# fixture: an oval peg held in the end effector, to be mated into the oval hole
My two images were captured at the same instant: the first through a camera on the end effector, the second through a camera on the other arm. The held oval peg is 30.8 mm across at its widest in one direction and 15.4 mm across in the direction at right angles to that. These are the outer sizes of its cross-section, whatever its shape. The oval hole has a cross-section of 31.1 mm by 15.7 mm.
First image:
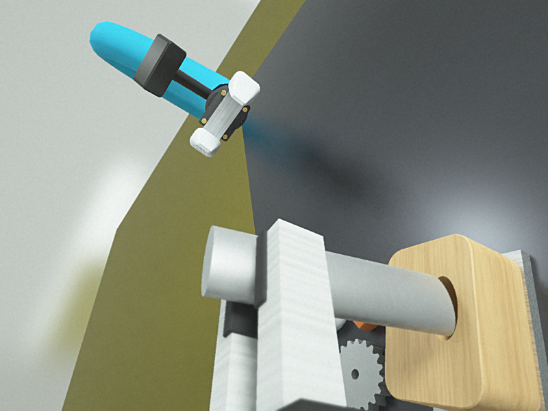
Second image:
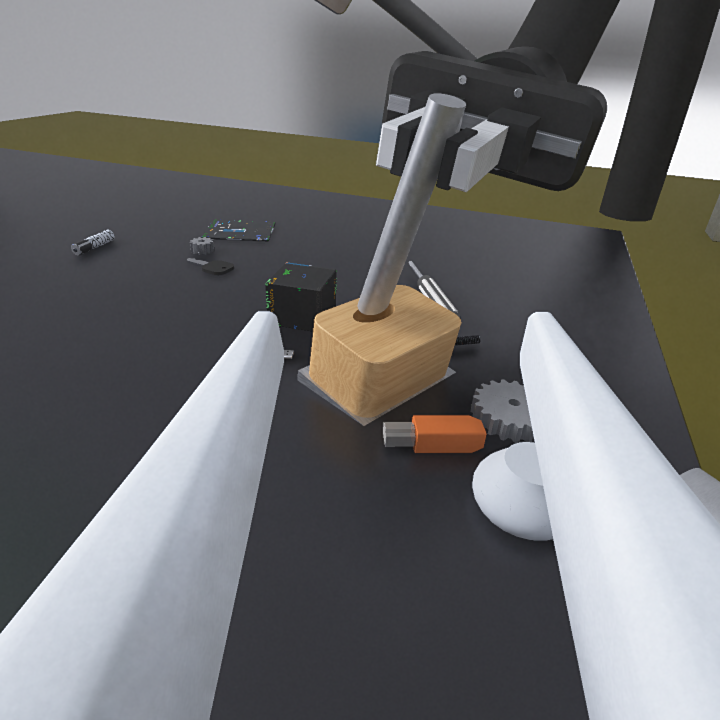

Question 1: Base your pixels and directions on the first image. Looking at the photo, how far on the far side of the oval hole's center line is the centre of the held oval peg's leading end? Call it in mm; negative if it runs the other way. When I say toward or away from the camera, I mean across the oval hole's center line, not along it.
-1
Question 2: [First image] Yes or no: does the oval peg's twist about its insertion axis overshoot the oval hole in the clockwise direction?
No
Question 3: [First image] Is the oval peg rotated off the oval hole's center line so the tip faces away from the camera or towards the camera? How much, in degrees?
Towards, 4°
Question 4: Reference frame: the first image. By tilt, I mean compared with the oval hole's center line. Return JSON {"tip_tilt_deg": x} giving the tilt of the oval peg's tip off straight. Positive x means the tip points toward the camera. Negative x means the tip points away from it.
{"tip_tilt_deg": 4}
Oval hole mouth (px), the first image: (443, 307)
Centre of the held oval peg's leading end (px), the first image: (437, 303)
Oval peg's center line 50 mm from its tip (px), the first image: (345, 285)
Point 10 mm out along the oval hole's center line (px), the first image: (428, 301)
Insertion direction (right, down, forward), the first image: [0.86, 0.35, 0.36]
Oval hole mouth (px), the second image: (374, 312)
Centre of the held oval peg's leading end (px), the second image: (374, 302)
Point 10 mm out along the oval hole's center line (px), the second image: (377, 297)
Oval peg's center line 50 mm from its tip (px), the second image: (403, 223)
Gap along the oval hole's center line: 6 mm
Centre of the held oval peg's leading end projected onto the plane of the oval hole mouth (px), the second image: (372, 311)
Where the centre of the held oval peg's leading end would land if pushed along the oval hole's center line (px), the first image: (445, 306)
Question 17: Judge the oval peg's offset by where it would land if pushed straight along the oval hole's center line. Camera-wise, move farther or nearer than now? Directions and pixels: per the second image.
Nearer
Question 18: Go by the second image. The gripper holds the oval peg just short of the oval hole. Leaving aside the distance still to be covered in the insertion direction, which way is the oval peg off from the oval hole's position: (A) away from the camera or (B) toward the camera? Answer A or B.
A
